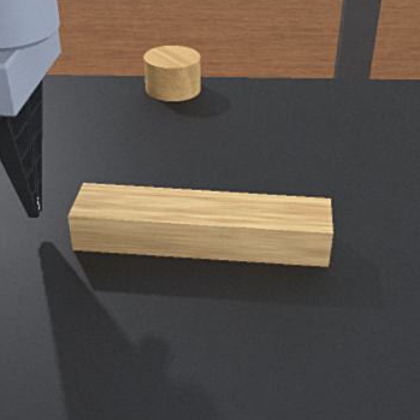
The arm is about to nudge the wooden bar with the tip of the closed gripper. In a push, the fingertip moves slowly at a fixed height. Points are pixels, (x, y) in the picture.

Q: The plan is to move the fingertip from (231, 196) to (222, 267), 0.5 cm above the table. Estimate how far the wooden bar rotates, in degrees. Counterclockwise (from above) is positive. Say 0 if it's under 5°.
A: -39
